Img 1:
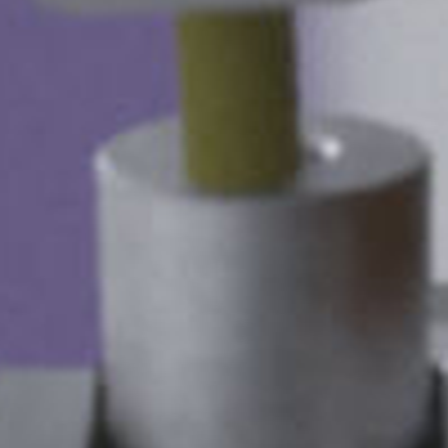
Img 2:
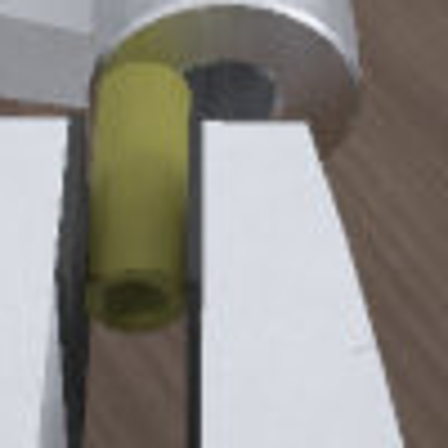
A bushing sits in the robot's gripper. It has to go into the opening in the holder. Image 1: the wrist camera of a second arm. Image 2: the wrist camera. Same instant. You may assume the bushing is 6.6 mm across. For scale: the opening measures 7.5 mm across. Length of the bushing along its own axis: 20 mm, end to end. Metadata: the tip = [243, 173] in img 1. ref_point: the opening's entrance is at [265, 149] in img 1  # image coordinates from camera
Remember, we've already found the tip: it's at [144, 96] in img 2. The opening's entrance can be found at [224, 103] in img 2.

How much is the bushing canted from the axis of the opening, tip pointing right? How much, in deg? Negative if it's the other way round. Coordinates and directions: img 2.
1.1
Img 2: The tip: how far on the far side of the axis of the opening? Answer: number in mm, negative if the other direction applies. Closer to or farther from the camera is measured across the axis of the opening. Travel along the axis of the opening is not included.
-1
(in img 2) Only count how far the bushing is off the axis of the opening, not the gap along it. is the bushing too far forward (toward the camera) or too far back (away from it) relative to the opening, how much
too far forward, 1 mm
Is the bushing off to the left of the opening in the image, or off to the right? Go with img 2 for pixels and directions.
It's off to the left.
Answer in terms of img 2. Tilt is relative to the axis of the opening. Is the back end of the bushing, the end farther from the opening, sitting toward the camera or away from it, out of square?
Toward the camera
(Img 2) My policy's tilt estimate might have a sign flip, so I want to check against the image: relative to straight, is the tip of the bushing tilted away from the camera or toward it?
The tip is tilted away from the camera.
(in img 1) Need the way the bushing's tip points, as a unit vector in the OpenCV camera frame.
[0.04, 0.96, 0.28]
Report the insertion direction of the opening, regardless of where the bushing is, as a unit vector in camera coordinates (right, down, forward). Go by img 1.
[0.00, 0.96, 0.26]
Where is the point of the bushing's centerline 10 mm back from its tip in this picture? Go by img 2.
[139, 196]
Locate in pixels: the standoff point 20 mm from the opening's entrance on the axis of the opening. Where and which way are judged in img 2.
[231, 323]
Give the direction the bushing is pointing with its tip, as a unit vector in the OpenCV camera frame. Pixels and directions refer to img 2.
[0.01, -0.58, 0.81]
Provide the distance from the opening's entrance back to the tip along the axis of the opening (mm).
0
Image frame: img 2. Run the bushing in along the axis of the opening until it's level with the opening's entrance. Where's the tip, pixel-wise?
[144, 94]
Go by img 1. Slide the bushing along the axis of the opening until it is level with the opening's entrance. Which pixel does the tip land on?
[243, 177]
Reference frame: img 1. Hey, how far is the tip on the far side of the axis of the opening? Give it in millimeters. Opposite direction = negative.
-6
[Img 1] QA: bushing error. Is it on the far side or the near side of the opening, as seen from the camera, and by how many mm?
Near side, 6 mm
